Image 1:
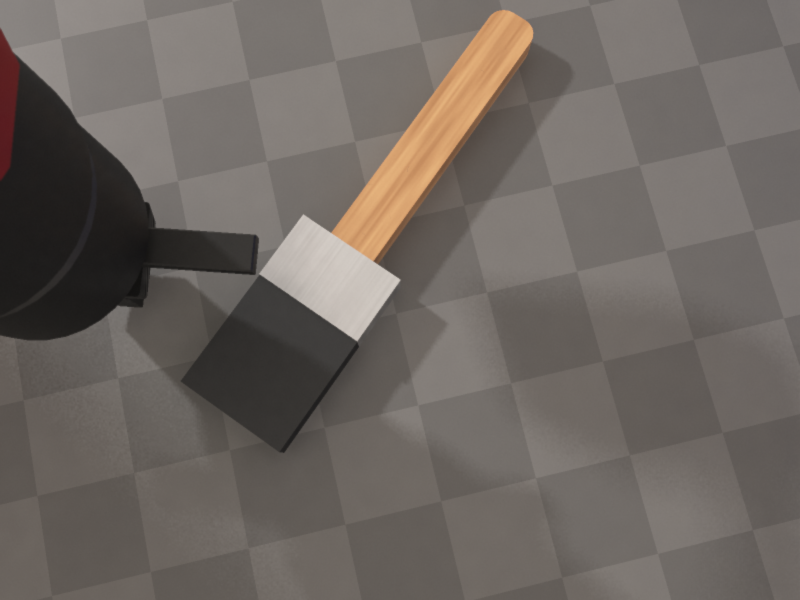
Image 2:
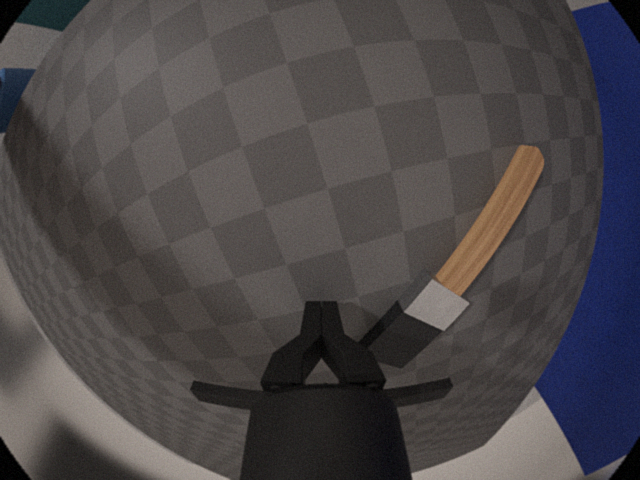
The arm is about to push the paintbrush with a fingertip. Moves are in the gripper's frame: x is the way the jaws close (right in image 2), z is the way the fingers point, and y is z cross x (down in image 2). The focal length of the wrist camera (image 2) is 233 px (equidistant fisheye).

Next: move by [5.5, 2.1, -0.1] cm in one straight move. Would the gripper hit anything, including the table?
Yes

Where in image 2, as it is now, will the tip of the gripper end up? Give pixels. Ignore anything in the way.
[402, 335]

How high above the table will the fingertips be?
0.9 cm

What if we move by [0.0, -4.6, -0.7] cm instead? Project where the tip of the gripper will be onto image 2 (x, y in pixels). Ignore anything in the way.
[322, 250]
